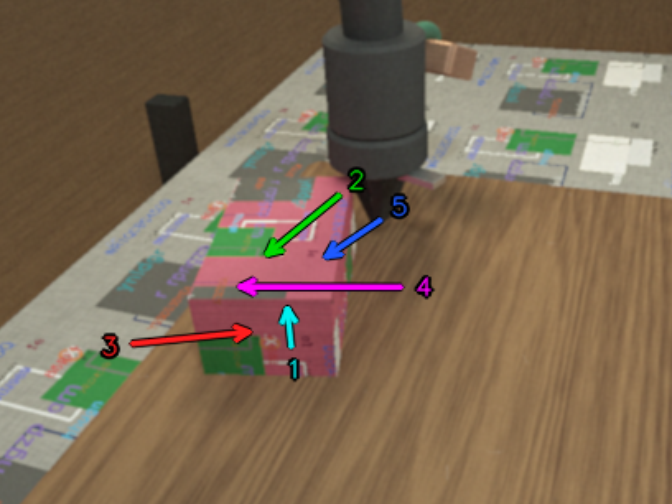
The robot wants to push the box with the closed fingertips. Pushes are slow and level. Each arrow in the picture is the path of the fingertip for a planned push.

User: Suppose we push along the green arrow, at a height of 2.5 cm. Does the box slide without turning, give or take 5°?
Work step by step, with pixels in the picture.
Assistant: The push goes from (338, 195) to (267, 253).
In the picture, it goes mostly left.
The center of mass is at (283, 268). Projected to the push's height, it's at (284, 273).
The push's line passes above the center of mass.
Pushing left, above the center of mass, turns it counterclockwise.
Answer: No
